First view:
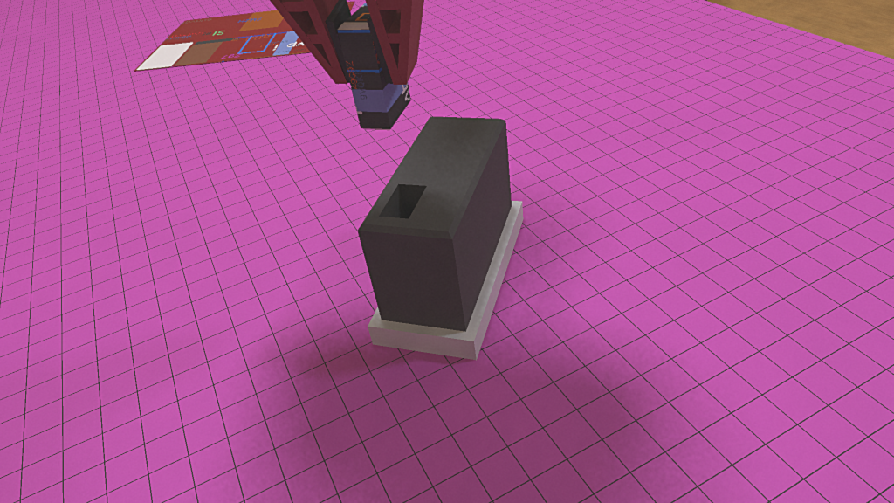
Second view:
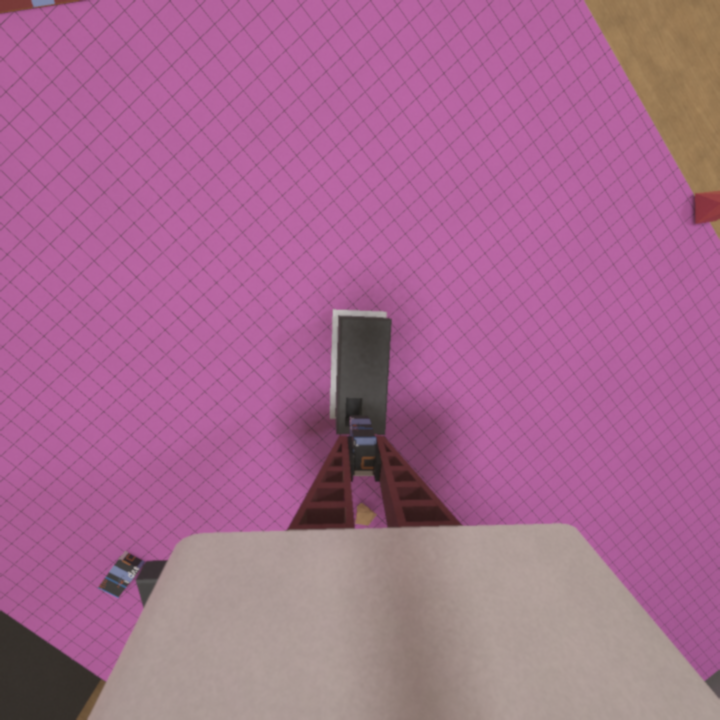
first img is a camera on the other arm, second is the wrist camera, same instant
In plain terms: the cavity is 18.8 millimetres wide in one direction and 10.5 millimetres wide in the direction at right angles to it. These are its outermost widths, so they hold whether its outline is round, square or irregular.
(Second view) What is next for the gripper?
It's lined up and straight, so push it straight in.
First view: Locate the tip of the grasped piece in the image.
[386, 116]
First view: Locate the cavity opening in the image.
[403, 200]
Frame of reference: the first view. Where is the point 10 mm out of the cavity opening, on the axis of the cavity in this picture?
[398, 175]
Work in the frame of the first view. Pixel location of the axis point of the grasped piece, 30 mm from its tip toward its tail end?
[366, 16]
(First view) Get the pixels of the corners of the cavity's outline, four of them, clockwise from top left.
[398, 183], [426, 185], [408, 218], [378, 216]
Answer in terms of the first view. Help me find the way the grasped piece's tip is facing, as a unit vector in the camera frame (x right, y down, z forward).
[0.12, 0.77, 0.63]
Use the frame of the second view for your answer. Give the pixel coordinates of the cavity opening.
[353, 412]
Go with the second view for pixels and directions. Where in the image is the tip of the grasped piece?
[358, 431]
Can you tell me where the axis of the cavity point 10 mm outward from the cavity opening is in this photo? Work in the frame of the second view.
[354, 417]
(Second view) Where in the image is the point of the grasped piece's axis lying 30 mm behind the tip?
[364, 457]
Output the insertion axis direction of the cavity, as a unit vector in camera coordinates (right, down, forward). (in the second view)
[-0.09, -0.16, 0.98]
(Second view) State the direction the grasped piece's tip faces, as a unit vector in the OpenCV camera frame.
[-0.09, -0.16, 0.98]
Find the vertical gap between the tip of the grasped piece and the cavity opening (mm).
31.1 mm
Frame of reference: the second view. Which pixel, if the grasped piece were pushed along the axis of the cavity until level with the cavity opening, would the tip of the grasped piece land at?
[354, 412]
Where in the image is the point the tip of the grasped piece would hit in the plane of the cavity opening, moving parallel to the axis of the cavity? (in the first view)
[403, 200]
